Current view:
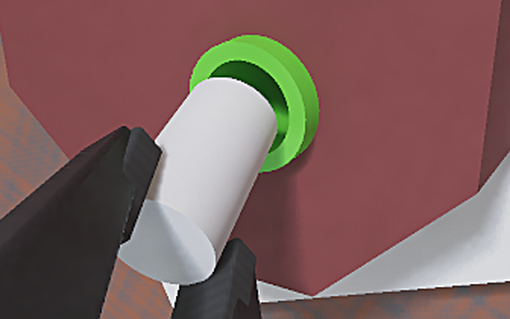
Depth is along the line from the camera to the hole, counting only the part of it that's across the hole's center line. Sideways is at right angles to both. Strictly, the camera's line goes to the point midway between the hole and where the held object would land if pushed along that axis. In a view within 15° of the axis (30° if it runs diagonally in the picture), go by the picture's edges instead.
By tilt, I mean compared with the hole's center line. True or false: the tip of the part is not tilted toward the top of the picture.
False
